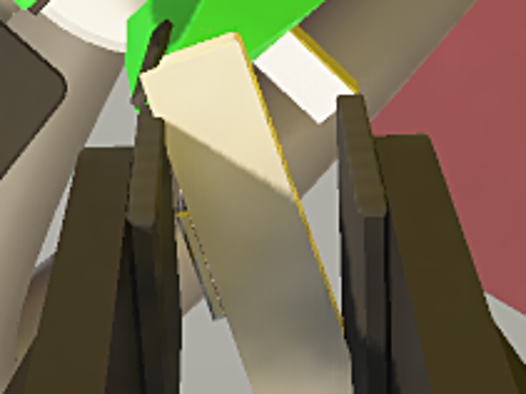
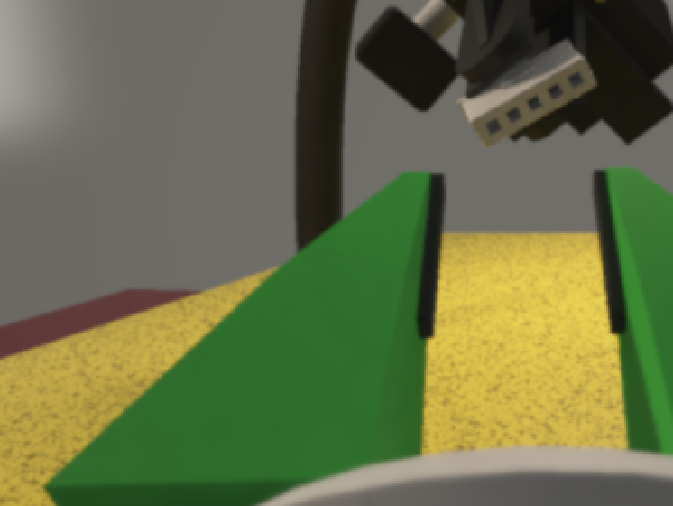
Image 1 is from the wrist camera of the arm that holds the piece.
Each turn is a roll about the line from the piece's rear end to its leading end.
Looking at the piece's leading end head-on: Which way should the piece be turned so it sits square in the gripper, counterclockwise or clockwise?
Counterclockwise

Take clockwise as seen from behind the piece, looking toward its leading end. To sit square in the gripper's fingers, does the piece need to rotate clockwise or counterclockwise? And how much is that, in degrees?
17 deg clockwise

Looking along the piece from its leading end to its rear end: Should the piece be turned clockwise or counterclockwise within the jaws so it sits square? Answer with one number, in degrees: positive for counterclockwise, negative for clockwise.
17

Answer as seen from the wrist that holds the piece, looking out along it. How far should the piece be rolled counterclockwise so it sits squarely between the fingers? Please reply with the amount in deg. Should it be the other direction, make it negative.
-17

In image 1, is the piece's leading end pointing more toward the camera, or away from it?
Away
